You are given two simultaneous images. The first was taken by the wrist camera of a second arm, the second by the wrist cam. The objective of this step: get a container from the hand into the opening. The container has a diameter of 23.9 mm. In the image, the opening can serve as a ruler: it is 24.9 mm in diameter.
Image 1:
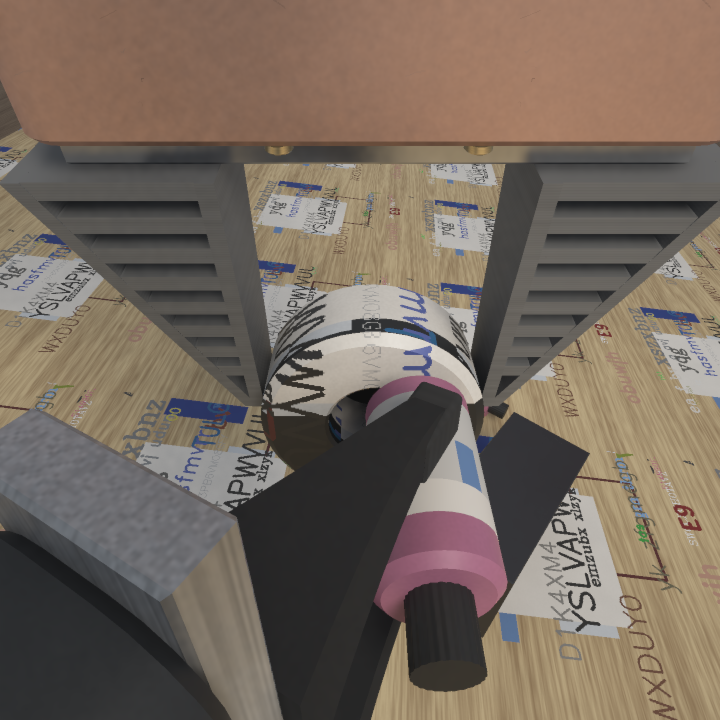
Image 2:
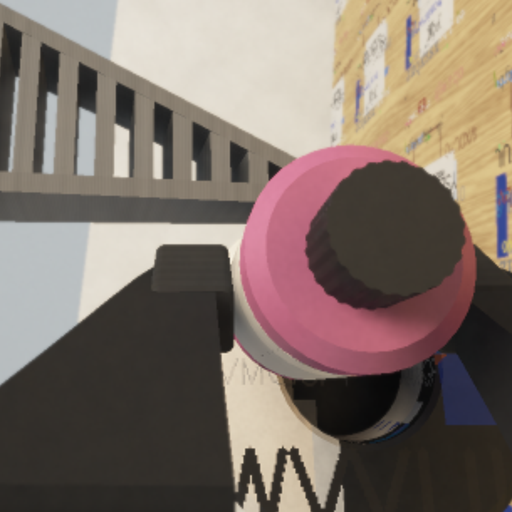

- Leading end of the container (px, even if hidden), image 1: (415, 408)
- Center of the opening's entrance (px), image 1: (377, 426)
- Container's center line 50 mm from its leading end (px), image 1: (441, 618)
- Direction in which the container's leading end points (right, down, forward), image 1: [0.00, -0.63, 0.78]
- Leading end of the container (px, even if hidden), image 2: (297, 301)
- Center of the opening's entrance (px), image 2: (358, 360)
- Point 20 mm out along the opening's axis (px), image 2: (388, 355)
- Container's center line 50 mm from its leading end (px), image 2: (371, 244)
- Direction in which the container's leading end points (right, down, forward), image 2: [0.02, 0.34, 0.94]
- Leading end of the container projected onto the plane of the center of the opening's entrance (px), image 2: (294, 303)
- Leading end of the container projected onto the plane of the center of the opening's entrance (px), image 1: (414, 398)
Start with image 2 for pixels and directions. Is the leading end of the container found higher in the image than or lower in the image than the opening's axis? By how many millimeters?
Higher, 9.0 mm
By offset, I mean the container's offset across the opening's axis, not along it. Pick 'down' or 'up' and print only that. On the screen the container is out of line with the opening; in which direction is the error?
up
